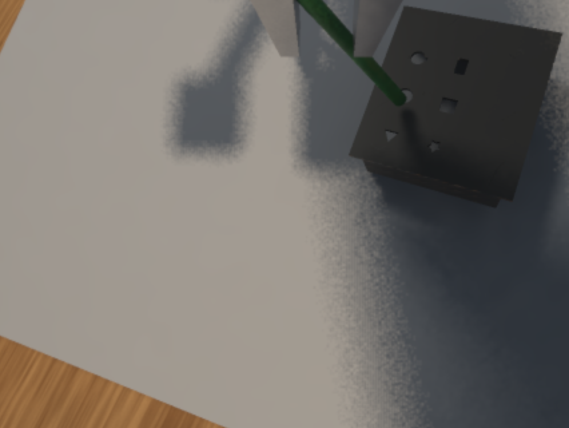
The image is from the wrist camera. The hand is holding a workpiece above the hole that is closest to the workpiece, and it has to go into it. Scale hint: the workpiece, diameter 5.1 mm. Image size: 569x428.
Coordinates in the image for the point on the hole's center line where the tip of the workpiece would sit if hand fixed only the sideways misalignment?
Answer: [403, 88]

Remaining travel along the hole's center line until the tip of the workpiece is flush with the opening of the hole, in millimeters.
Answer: 6 mm

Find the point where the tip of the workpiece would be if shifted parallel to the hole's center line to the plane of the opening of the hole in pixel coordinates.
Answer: [401, 107]

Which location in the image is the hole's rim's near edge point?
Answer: [405, 102]

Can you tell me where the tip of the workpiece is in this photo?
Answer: [400, 99]

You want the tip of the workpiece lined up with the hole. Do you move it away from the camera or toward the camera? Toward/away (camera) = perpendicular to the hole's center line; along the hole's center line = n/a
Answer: away

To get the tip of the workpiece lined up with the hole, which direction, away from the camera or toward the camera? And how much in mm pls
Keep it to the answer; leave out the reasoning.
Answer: away, 4 mm

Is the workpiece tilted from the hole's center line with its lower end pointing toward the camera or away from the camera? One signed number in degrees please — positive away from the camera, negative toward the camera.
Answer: -6

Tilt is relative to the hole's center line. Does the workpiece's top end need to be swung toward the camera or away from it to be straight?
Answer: The top end needs to be swung toward the camera.

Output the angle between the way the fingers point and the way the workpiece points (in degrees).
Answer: 32 degrees

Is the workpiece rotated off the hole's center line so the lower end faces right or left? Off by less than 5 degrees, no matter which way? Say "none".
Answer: right

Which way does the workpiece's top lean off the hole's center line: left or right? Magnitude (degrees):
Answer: left, 19 degrees

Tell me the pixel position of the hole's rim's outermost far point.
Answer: [403, 88]

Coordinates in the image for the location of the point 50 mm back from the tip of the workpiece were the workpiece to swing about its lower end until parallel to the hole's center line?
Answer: [386, 12]

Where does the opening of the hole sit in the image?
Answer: [404, 95]

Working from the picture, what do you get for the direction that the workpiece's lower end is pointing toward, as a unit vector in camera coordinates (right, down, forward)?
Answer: [0.54, 0.29, 0.79]

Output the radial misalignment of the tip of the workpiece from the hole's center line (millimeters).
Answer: 5 mm
